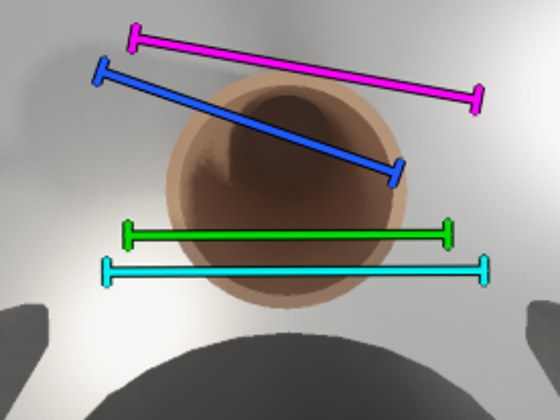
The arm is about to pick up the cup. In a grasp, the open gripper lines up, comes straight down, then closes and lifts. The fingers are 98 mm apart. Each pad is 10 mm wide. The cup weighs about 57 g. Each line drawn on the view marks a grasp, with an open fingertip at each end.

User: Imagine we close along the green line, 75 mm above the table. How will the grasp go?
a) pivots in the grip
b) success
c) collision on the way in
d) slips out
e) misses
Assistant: b
